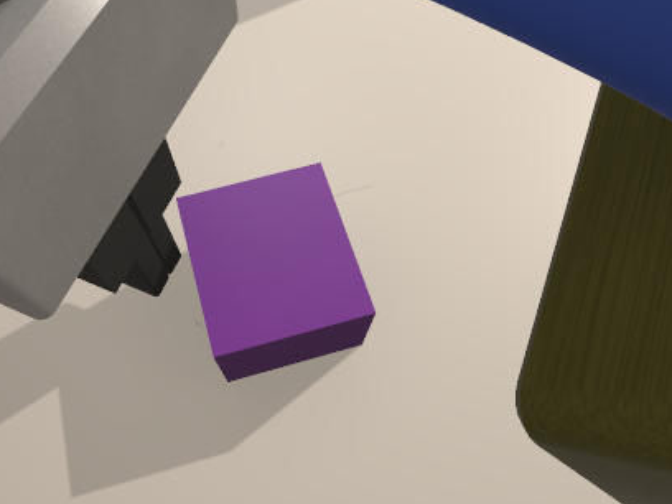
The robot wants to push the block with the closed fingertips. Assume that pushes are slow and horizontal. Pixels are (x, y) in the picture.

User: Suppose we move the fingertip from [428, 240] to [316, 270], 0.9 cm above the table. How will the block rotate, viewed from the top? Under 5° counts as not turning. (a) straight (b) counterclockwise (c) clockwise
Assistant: a

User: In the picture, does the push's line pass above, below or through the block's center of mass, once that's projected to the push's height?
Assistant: Through it

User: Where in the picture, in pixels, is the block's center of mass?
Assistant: [273, 274]

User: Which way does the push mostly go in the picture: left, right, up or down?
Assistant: left
